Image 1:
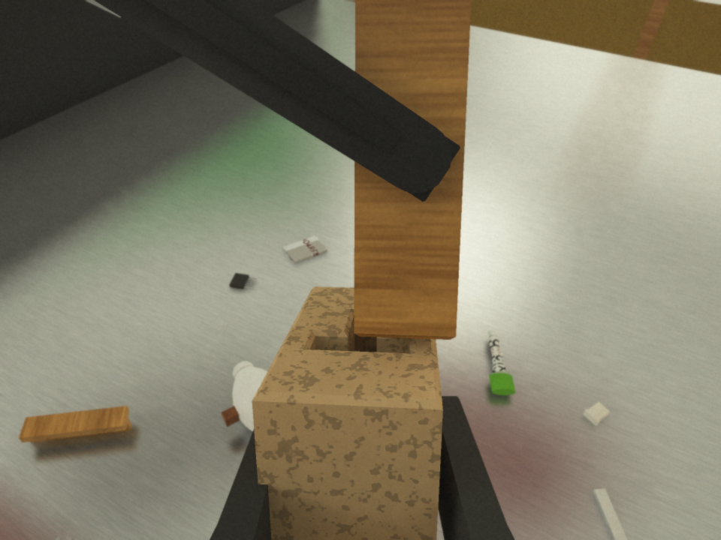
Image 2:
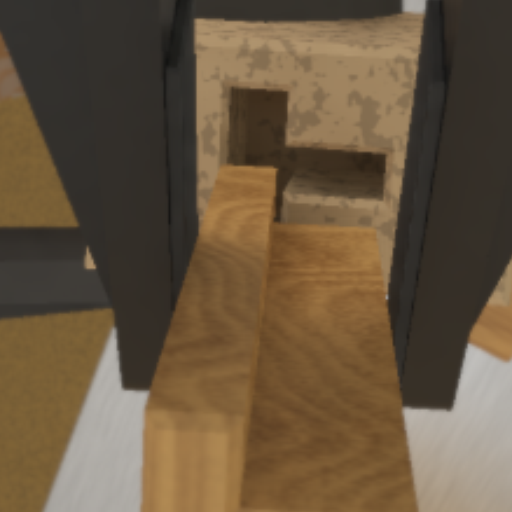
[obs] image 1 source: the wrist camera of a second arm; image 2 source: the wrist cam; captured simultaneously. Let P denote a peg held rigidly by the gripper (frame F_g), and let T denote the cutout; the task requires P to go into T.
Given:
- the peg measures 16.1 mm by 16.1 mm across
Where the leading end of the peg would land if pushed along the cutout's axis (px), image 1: (404, 330)
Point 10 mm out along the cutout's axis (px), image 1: (363, 274)
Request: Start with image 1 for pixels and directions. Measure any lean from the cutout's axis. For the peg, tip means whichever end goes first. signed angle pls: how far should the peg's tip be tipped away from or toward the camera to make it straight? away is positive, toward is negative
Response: +6°
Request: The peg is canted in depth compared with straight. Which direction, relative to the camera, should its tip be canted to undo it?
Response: Away from the camera
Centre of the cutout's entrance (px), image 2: (304, 172)
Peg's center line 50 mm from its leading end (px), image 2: (284, 433)
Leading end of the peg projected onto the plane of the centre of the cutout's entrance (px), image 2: (296, 240)
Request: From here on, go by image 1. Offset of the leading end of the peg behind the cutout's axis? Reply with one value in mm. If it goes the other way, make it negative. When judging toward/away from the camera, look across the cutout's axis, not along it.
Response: -0.7
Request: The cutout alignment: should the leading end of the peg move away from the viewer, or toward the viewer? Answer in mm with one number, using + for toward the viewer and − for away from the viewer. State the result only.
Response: -0.7
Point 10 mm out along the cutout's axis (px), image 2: (293, 194)
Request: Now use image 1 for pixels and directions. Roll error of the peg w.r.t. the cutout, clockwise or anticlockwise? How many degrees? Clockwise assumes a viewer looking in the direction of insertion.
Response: 0°
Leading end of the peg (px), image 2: (295, 243)
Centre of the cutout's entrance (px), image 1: (363, 328)
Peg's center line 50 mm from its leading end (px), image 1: (412, 15)
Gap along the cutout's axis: 1.3 mm
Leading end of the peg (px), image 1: (404, 324)
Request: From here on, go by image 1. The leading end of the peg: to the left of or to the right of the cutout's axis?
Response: Right
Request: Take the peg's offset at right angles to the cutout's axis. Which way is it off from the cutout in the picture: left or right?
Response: Right
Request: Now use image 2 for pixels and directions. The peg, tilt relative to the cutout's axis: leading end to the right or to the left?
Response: Left
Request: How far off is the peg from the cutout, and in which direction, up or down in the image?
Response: 7.3 mm down
